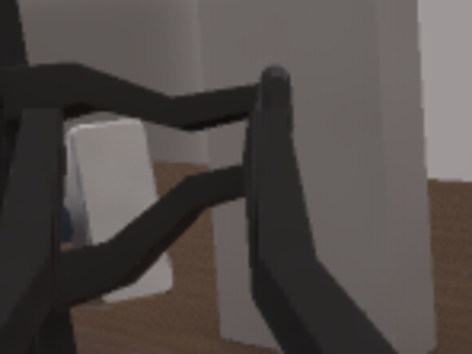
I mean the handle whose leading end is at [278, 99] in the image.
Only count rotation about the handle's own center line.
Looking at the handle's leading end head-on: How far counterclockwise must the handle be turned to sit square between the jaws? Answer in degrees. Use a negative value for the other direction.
8
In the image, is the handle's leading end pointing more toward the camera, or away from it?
Toward
